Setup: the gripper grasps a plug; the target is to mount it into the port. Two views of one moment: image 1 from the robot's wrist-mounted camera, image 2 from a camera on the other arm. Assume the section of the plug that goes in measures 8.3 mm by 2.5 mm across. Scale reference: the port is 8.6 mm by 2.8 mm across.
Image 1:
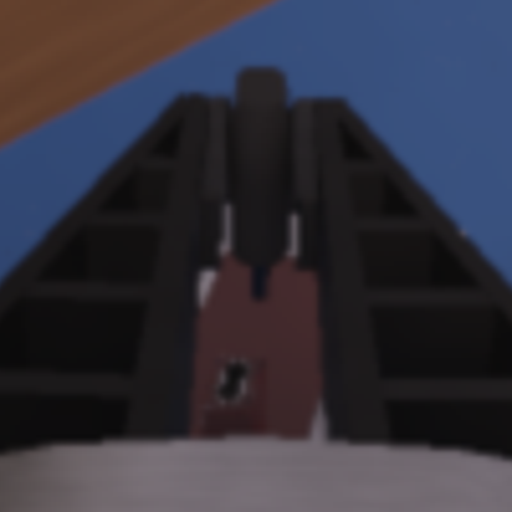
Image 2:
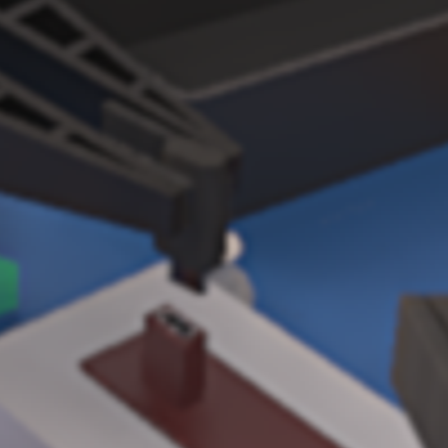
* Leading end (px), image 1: [260, 284]
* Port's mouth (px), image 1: [233, 381]
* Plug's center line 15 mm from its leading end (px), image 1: [260, 183]
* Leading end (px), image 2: [187, 286]
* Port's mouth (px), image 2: [176, 322]
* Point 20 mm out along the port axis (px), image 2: [180, 233]
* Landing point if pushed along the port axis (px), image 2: [184, 340]
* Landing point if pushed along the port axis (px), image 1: [260, 359]
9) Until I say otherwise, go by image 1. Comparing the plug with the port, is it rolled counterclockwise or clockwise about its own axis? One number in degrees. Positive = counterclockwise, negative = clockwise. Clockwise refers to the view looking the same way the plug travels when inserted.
11.4
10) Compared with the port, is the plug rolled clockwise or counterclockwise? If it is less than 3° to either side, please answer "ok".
Counterclockwise
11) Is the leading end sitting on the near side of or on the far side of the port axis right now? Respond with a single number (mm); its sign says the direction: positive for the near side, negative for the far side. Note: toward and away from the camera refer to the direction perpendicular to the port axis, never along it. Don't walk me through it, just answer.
-4.7
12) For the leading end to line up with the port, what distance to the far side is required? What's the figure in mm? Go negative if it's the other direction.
-4.7
